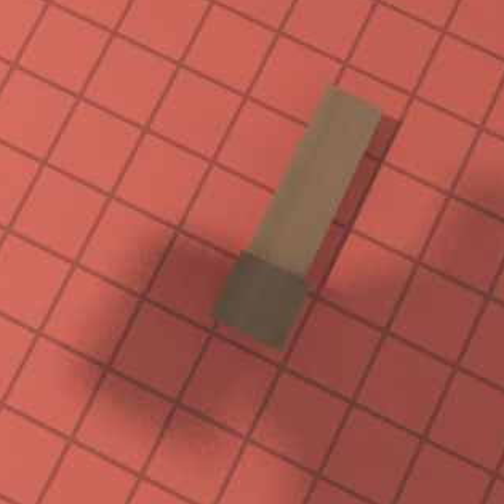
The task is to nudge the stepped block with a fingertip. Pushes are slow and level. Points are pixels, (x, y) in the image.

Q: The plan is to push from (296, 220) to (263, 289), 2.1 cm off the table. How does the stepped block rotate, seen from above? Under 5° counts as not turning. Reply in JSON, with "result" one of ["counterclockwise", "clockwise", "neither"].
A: {"result": "neither"}
